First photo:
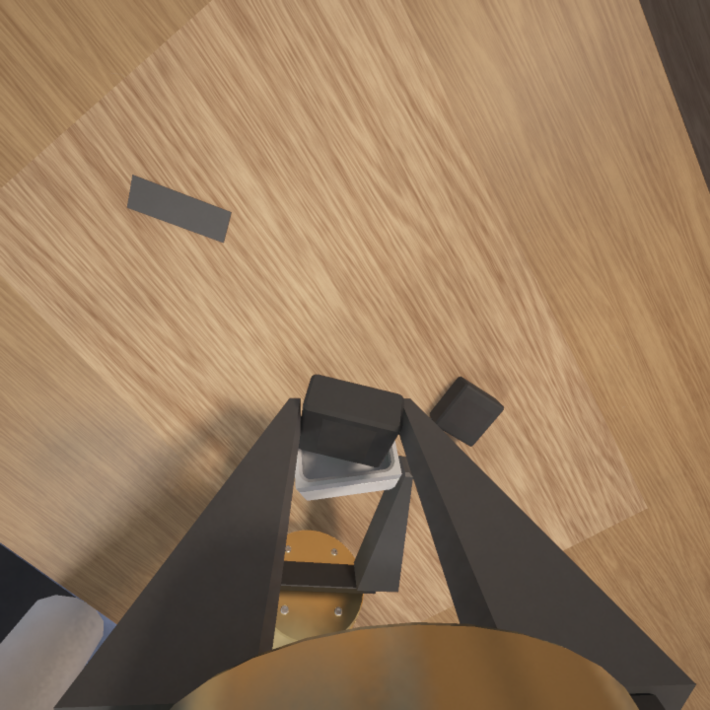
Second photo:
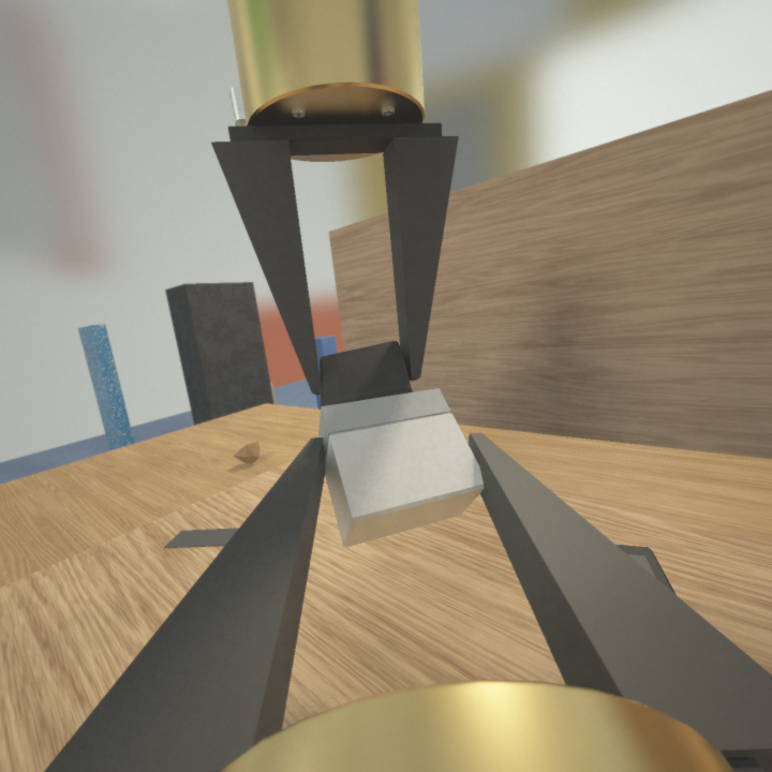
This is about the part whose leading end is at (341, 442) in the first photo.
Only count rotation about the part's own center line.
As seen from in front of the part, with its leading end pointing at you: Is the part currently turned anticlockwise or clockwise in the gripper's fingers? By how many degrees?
anticlockwise, 11 degrees
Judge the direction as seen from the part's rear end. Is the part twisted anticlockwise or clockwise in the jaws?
clockwise
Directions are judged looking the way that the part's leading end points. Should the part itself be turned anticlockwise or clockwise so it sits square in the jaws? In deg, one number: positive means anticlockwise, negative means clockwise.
11
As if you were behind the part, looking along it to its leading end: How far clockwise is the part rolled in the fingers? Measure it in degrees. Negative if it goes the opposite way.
11
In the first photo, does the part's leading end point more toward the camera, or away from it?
away
